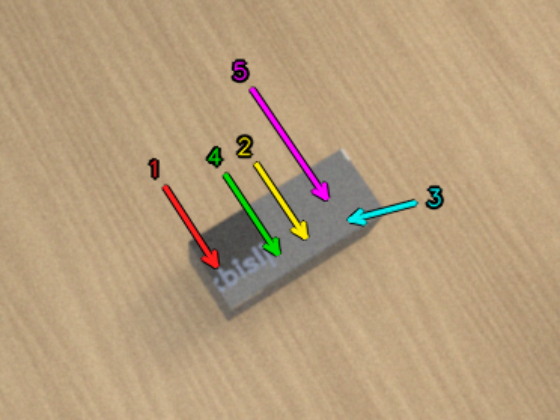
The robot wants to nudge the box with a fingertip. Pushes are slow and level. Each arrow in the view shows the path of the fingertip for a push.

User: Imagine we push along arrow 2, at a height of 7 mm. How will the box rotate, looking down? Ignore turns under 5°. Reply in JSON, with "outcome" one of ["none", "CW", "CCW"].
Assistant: {"outcome": "CW"}
